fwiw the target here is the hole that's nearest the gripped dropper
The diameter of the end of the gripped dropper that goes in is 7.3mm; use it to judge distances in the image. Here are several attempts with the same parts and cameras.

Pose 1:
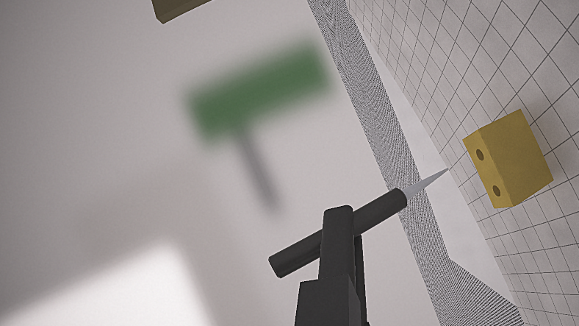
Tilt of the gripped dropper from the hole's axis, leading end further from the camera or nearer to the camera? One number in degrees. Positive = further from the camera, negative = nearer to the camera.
10

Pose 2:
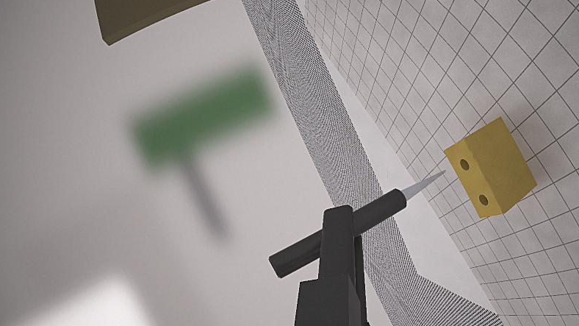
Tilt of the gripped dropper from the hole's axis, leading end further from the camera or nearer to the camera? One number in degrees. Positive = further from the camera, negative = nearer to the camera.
3
